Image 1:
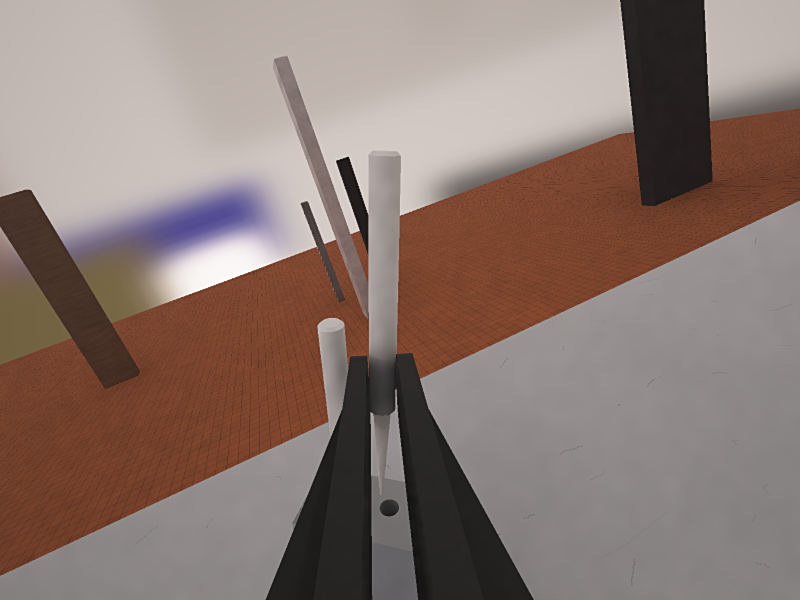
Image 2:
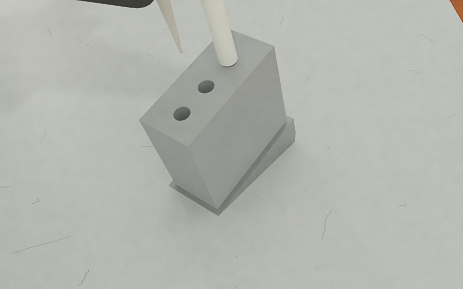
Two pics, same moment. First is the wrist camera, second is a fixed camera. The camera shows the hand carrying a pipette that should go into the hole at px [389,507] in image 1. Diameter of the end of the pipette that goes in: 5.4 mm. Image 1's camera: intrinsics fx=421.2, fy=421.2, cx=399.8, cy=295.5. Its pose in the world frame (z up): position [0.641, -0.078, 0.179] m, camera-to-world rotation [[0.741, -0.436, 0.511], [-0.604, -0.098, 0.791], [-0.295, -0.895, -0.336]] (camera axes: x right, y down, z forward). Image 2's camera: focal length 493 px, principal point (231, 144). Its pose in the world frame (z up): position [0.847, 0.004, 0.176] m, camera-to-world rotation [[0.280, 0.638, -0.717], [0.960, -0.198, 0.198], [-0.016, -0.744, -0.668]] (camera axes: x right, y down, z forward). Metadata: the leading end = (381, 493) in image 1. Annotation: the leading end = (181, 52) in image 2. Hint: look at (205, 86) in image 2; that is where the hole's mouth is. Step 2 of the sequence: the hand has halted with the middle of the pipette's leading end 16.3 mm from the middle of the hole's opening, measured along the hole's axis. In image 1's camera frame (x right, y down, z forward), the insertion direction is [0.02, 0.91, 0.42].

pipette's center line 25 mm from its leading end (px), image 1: (381, 432)
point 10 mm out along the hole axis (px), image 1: (388, 488)
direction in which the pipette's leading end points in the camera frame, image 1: [-0.02, 0.93, 0.35]
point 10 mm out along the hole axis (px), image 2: (200, 70)
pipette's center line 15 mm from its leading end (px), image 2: (171, 25)
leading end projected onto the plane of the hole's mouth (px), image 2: (191, 80)
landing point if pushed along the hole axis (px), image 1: (383, 526)
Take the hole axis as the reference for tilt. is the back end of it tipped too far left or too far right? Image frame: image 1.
right
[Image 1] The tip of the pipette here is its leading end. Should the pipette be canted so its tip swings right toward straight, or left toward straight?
Right
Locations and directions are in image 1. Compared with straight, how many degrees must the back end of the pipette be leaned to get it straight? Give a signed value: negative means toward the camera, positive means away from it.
-4°
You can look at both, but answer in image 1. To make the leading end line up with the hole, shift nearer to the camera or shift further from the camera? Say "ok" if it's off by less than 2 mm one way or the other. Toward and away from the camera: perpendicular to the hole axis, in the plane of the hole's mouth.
further
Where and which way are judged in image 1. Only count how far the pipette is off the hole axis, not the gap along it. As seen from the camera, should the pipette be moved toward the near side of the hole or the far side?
far
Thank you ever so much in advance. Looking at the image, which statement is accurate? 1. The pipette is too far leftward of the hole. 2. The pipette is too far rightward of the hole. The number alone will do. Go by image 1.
1
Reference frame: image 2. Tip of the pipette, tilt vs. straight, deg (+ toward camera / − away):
-5°
